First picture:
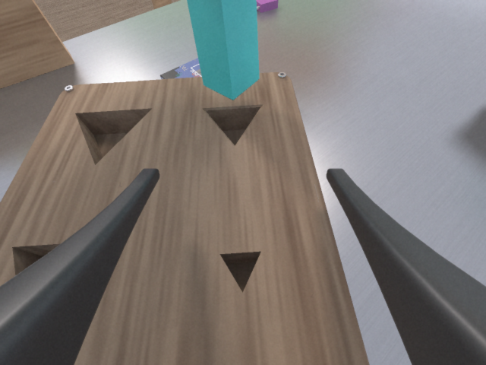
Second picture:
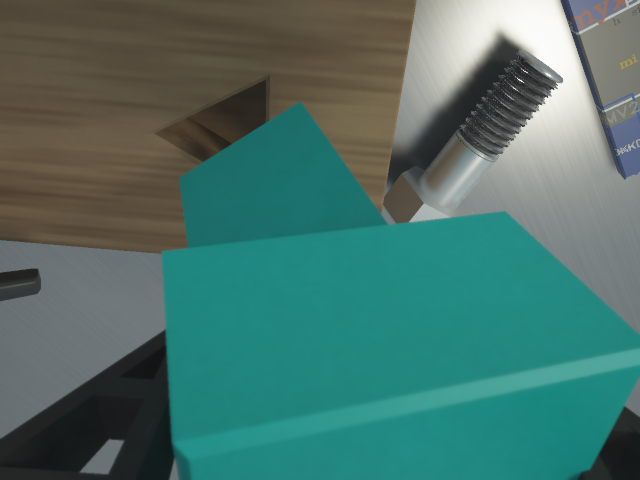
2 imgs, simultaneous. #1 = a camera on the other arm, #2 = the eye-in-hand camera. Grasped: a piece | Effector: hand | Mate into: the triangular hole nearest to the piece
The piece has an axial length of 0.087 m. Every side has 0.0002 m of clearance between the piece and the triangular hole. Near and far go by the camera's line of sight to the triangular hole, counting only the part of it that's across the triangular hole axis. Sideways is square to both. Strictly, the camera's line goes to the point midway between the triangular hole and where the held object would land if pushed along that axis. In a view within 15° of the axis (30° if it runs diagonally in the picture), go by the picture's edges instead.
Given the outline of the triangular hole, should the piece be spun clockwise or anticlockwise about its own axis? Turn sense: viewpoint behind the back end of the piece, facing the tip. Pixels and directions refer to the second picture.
clockwise

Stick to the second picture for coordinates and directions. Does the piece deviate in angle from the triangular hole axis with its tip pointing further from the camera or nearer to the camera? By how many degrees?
further, 8°

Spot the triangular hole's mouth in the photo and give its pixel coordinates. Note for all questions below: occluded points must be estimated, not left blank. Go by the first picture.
(233, 118)

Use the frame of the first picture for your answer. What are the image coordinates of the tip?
(232, 89)

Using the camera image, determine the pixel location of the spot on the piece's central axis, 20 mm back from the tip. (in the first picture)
(227, 46)

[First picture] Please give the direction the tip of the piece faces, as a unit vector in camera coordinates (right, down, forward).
[0.09, 0.76, 0.65]

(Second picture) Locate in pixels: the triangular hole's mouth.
(227, 141)

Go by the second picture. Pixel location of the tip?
(259, 168)

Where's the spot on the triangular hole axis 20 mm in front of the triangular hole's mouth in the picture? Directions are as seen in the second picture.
(210, 180)

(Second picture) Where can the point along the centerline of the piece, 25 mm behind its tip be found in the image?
(282, 224)

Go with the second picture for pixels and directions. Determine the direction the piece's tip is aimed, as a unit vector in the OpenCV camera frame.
[-0.27, -0.54, 0.80]

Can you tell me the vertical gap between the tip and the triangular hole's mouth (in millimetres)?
11.7 mm

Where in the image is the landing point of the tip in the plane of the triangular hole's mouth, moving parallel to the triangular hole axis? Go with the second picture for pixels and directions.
(266, 146)

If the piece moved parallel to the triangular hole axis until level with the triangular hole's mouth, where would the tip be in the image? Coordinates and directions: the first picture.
(233, 107)

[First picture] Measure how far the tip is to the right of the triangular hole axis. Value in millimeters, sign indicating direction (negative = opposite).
0.6

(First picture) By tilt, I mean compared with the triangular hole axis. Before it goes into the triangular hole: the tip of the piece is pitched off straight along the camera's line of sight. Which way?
Toward the lens

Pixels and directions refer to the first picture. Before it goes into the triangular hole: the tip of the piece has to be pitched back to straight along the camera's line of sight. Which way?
Away from the lens
